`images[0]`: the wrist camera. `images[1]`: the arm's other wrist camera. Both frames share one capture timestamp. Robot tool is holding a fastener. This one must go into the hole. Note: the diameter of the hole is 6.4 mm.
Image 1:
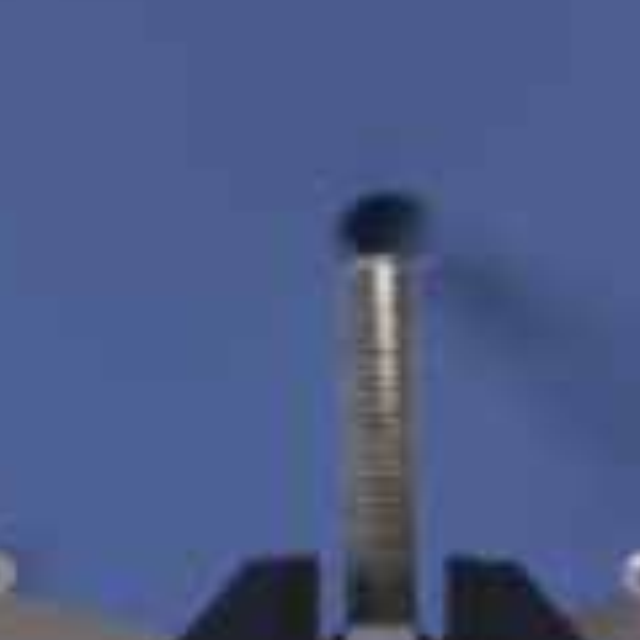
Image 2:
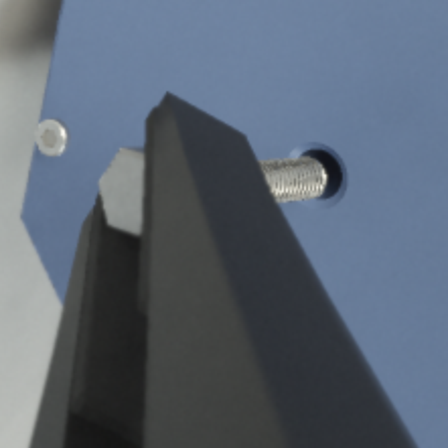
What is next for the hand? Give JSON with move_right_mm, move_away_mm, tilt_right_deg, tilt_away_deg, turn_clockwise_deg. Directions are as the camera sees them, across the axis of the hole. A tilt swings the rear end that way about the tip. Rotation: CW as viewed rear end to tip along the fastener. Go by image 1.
{"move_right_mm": 0.9, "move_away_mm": 0.1, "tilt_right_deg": -1, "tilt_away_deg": -15, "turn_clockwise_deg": 0}
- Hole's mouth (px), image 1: (391, 238)
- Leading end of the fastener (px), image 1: (378, 273)
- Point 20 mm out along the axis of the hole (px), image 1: (390, 426)
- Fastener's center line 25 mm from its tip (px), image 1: (380, 583)
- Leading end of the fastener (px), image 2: (309, 178)
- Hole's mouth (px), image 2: (315, 175)
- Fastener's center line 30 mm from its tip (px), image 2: (157, 190)
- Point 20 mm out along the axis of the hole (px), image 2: (260, 214)
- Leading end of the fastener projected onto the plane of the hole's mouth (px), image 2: (319, 171)
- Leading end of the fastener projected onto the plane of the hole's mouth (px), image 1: (379, 237)
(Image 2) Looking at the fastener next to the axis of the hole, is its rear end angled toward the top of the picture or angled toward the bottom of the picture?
Up
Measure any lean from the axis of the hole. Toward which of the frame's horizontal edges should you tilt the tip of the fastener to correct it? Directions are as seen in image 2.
Toward the top edge
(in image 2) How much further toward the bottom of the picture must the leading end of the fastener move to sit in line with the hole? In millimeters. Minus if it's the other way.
0.7
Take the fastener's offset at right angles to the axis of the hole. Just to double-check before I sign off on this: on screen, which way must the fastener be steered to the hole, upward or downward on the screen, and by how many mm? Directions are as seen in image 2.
Downward, 0.7 mm
